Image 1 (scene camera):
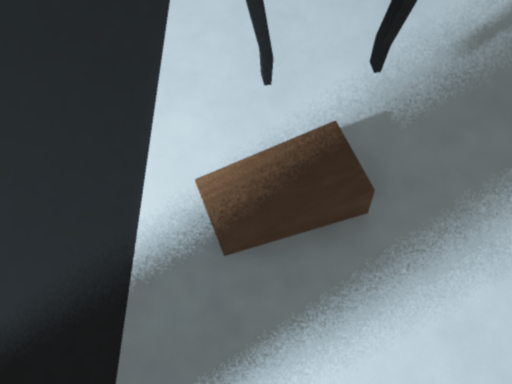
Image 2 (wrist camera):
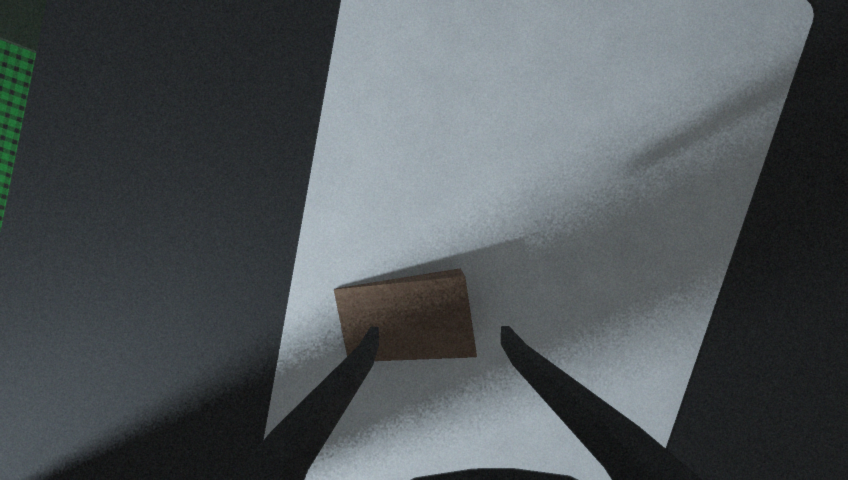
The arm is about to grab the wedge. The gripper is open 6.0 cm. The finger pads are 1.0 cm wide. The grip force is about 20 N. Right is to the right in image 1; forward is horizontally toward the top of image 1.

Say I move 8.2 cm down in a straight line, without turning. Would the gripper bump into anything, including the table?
Yes
